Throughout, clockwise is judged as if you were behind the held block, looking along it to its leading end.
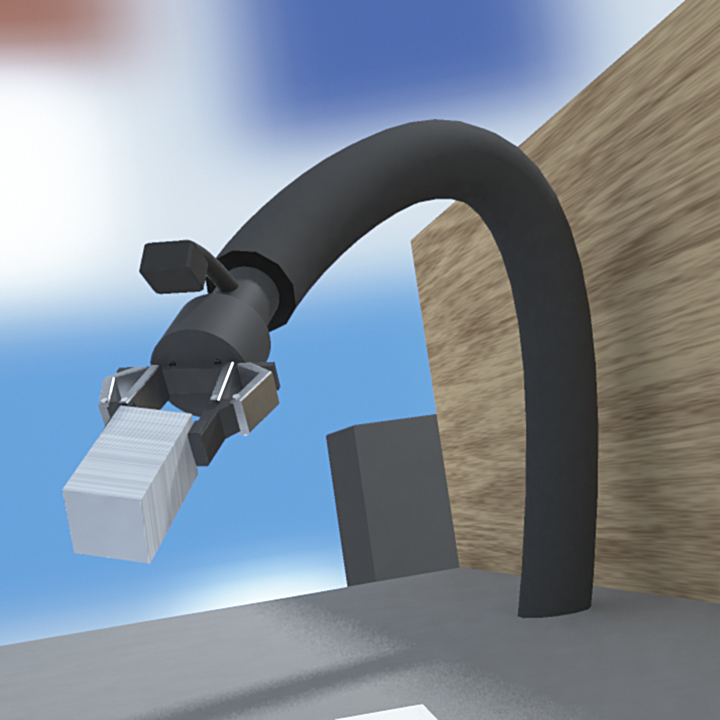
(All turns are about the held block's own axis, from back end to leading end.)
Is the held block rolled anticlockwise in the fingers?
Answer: yes
